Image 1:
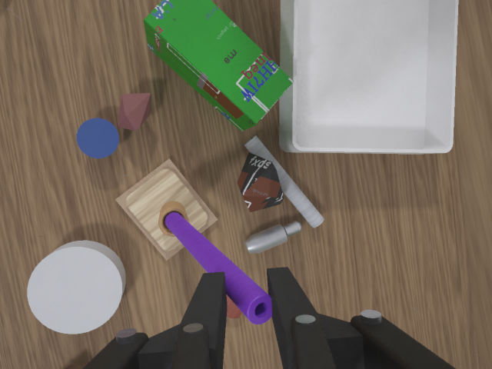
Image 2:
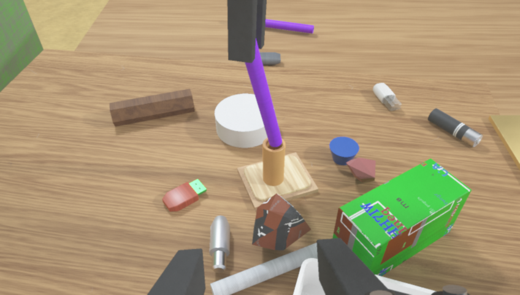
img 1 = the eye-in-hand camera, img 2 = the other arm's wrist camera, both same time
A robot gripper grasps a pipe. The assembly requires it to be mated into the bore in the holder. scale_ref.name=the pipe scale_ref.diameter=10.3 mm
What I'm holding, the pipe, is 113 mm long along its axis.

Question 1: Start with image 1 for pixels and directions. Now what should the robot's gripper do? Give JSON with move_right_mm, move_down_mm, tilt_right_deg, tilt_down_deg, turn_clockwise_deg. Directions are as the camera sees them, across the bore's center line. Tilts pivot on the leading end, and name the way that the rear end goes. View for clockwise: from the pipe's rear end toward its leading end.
{"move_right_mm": 0.0, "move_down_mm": 1.2, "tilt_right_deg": -14, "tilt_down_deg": -7, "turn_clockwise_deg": 0}
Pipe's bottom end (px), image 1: (173, 220)
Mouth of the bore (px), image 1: (173, 222)
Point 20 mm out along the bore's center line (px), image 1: (174, 227)
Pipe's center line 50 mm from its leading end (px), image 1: (200, 247)
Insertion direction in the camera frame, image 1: [-0.21, -0.05, 0.98]
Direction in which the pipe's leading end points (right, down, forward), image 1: [-0.43, -0.17, 0.89]
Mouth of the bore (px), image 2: (274, 143)
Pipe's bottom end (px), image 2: (275, 141)
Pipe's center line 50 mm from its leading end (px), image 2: (263, 99)
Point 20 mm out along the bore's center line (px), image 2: (274, 124)
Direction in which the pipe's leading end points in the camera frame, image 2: [0.19, 0.57, 0.80]
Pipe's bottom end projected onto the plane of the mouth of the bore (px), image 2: (275, 143)
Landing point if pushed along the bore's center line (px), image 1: (173, 220)
